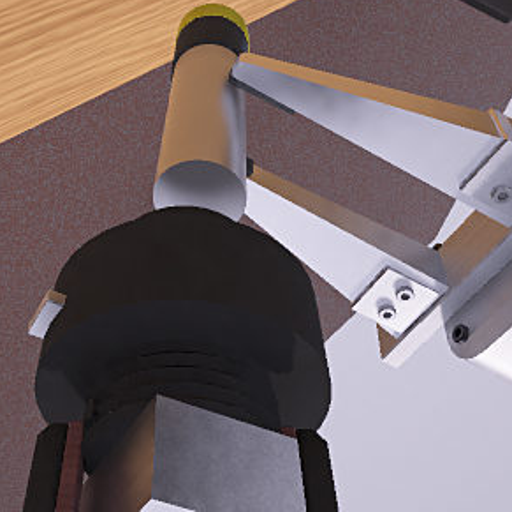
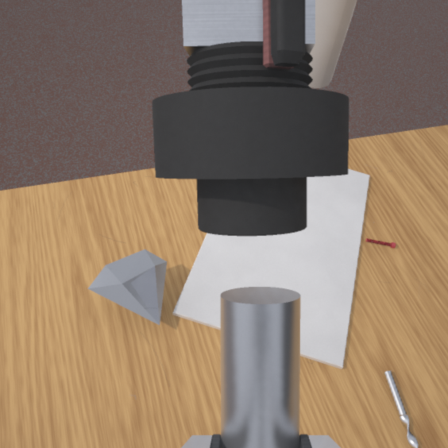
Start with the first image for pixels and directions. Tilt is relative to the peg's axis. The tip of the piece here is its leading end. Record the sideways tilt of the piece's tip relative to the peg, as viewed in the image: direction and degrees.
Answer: Left, 4°
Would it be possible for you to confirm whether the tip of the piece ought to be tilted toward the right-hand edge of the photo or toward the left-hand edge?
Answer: It ought to be tilted toward the right-hand edge.
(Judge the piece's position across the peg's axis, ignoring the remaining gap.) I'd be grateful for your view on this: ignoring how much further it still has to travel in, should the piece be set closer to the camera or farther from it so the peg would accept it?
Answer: closer
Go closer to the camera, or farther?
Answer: Closer.
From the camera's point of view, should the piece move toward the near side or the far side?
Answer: Toward the near side.
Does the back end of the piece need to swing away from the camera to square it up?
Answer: No
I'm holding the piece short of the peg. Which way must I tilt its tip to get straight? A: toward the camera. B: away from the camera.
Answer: B
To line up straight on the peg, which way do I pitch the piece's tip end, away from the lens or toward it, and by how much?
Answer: Away from the lens, 3°
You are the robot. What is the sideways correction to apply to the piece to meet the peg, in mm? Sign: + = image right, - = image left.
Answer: +2 mm
